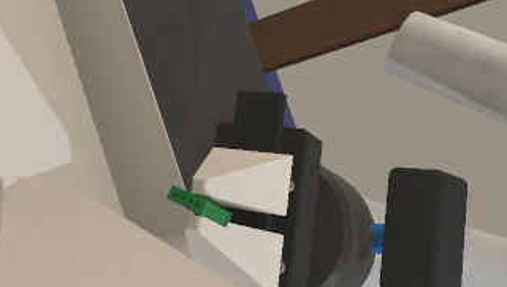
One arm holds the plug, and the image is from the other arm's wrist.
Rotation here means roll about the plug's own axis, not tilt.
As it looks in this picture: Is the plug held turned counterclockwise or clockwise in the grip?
Clockwise
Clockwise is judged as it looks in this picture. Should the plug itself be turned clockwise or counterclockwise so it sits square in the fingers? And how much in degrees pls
Counterclockwise, 15°
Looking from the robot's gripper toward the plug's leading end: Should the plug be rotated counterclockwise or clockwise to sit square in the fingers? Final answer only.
Clockwise
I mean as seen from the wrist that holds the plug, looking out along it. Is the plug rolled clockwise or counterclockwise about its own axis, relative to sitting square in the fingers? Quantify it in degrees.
Counterclockwise, 15°
